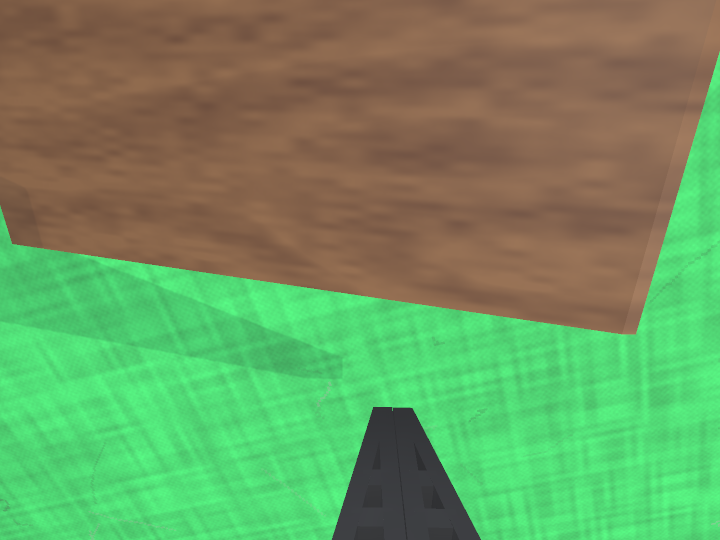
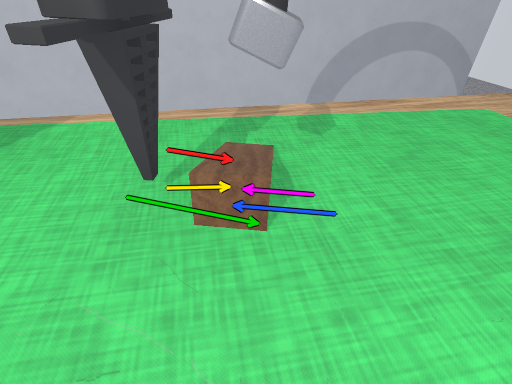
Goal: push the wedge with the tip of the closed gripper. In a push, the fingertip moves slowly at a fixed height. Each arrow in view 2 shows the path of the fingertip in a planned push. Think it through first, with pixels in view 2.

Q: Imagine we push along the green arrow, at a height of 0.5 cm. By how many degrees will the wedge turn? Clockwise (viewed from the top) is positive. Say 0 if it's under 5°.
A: Center of mass: [239, 175]
Path: [127, 197] to [257, 223]
Looking along the push, its line passes 3.8 cm right of the center of mass.
Pushing on the right turns it counterclockwise.
Answer: -37
